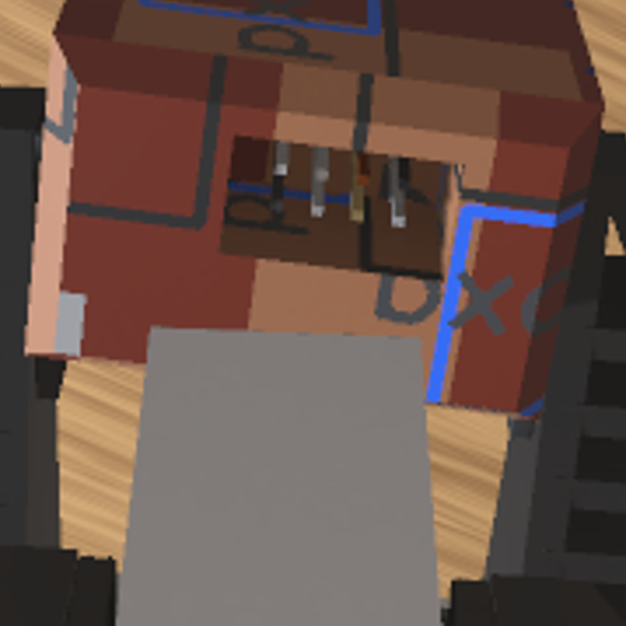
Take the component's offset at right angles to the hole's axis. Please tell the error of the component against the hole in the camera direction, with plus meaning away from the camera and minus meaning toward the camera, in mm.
-1.0 mm

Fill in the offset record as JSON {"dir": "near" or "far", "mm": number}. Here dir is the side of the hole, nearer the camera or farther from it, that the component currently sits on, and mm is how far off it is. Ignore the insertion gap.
{"dir": "near", "mm": 1.0}

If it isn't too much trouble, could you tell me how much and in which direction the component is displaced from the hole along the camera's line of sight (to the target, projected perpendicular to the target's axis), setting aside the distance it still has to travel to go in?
1.0 mm toward the camera

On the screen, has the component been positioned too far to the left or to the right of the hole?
It has been positioned too far to the left.

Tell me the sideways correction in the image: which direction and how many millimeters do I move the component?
Right, 2.8 mm

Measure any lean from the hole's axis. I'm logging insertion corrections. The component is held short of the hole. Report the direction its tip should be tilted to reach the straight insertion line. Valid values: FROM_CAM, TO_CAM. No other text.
FROM_CAM

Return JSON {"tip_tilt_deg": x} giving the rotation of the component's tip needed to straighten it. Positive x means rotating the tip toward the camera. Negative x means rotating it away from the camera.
{"tip_tilt_deg": -11}

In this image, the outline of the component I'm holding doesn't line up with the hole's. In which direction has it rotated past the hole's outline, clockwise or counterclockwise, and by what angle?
Counterclockwise, 5°.

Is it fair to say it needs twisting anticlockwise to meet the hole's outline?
No

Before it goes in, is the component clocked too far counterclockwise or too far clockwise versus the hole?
counterclockwise
